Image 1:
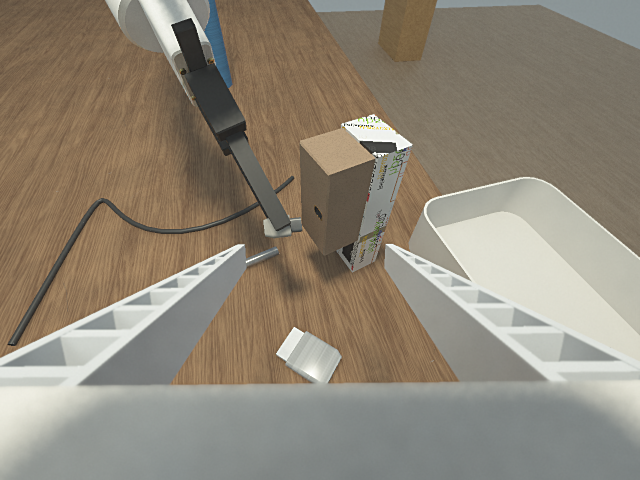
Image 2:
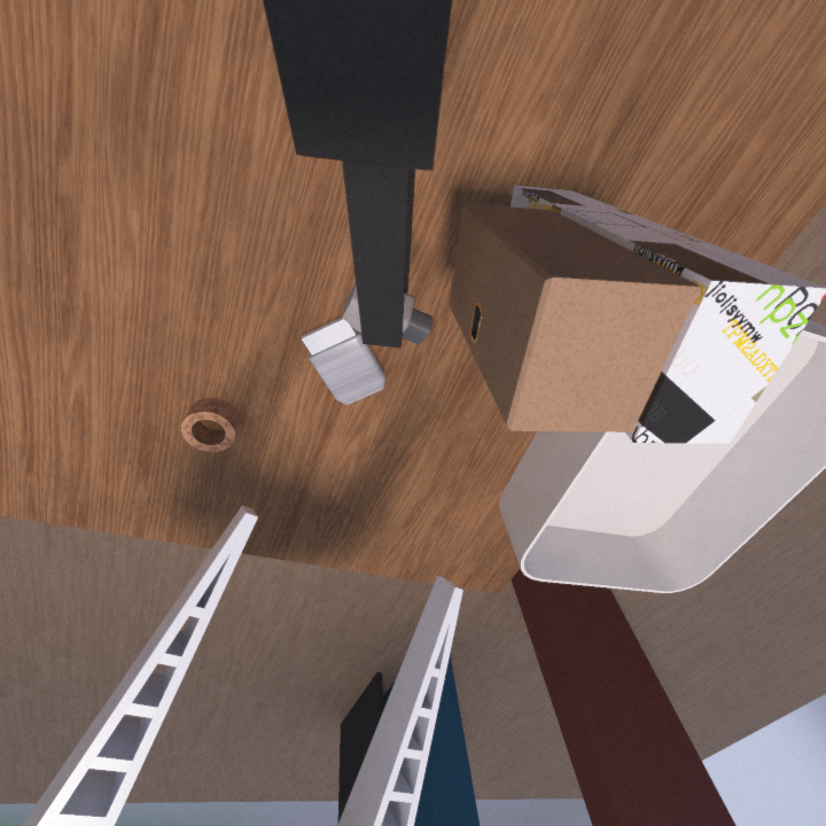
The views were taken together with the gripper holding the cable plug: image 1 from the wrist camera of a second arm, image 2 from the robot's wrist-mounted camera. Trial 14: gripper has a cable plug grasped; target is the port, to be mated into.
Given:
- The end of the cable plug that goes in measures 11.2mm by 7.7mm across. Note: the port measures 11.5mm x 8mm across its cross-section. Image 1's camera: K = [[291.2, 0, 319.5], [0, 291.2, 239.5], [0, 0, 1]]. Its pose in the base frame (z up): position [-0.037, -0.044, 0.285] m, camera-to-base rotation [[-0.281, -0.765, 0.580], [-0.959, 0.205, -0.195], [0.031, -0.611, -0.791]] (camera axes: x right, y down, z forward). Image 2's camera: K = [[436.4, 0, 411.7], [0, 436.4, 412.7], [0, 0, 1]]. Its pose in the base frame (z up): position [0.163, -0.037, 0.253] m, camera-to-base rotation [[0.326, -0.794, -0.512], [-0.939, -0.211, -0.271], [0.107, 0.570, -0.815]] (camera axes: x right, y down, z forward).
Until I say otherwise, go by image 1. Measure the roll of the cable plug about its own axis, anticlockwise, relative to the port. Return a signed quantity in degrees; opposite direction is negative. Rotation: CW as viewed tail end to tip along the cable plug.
-35
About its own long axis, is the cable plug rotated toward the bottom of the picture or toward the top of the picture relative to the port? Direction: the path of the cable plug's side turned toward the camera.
down
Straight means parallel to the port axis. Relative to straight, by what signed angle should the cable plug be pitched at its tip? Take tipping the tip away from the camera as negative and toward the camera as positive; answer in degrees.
-14°
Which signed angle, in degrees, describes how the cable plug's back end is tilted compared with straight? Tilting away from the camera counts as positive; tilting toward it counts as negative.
+14°
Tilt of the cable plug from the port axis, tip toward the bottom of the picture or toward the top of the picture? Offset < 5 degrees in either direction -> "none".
down
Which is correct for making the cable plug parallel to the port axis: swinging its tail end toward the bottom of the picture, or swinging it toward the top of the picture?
down
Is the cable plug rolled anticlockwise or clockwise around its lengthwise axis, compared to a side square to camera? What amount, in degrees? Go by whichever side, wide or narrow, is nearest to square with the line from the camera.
Hard to tell from this view: probably between 14 degrees clockwise and 19 degrees anticlockwise. I'd look again from closer, or from another side.
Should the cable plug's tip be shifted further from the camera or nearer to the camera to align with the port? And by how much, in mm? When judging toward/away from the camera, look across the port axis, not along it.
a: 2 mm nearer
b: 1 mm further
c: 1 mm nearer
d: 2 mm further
d
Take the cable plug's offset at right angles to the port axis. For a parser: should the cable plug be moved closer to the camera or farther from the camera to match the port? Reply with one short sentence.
It should be moved farther from the camera.
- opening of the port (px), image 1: (318, 212)
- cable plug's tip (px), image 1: (301, 224)
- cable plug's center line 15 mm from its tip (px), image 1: (282, 226)
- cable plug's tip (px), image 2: (425, 330)
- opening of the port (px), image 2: (475, 322)
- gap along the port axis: 17 mm
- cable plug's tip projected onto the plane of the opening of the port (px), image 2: (473, 333)
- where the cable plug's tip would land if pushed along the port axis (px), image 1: (320, 216)
